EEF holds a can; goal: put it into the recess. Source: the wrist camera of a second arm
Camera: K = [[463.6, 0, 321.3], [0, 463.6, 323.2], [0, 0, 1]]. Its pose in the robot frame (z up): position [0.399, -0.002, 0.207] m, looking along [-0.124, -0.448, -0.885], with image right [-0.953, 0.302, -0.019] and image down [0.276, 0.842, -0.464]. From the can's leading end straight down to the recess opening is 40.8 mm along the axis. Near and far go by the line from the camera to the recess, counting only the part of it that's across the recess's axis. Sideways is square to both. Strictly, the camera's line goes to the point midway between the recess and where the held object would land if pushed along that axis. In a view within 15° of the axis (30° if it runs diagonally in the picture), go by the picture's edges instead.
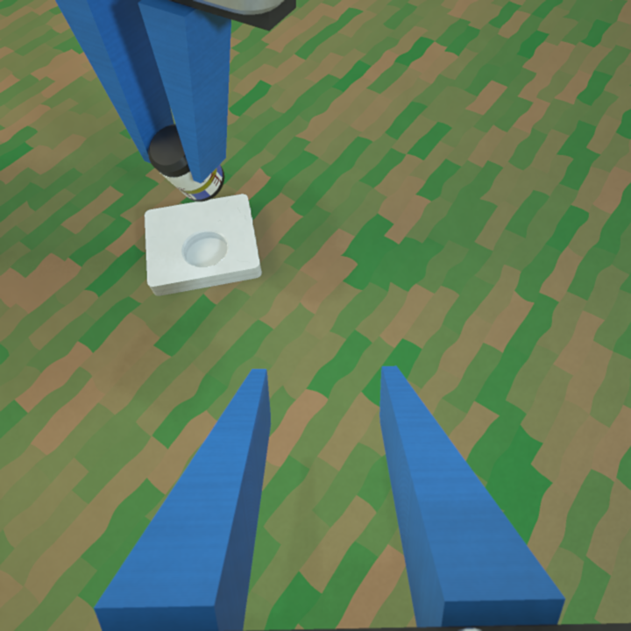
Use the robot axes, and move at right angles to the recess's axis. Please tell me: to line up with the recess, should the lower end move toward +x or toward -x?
+x
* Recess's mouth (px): [205, 248]
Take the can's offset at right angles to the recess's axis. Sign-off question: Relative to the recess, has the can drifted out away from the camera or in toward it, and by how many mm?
Out away from the camera, 2.5 mm
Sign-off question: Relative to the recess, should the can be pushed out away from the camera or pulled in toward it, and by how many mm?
In toward the camera, 2.5 mm
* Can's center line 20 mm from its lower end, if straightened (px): [193, 147]
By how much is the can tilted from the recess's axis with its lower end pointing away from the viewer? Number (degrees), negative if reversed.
12
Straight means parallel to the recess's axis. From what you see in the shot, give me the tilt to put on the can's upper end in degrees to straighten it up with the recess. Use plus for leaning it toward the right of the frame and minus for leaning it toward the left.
17°
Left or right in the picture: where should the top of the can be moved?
Right
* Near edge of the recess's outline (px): [211, 264]
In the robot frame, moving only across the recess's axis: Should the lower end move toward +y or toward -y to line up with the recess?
+y
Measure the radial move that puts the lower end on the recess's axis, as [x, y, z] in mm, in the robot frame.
[10.6, 3.3, 0.0]
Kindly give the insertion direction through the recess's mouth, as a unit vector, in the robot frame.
[0.00, 0.00, -1.00]
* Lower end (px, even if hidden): [205, 182]
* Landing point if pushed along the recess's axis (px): [223, 238]
